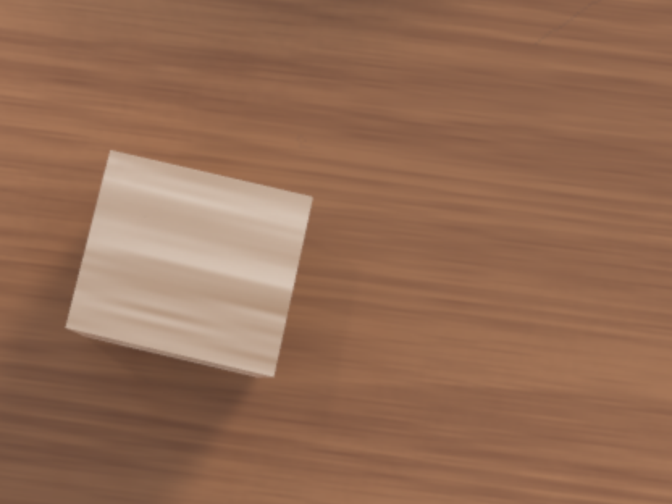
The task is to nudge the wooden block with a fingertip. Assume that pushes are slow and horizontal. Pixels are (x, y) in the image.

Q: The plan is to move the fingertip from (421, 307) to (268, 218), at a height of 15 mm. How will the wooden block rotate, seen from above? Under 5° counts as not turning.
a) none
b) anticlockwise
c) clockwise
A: b
